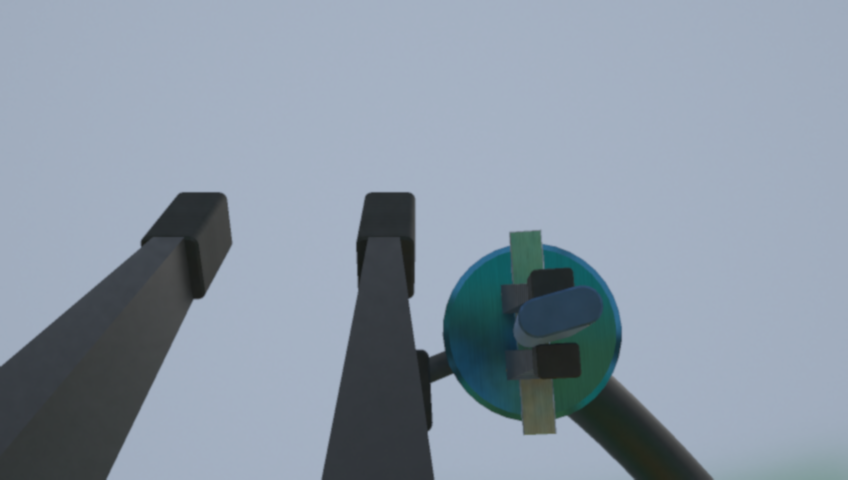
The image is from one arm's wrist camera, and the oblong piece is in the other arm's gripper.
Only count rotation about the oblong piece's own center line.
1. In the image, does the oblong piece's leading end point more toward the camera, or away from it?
toward
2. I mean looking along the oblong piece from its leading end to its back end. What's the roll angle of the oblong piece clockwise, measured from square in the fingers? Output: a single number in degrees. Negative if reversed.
-13
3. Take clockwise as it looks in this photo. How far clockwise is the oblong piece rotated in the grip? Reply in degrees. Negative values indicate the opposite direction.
-13
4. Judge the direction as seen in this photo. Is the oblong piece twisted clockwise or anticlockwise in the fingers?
anticlockwise
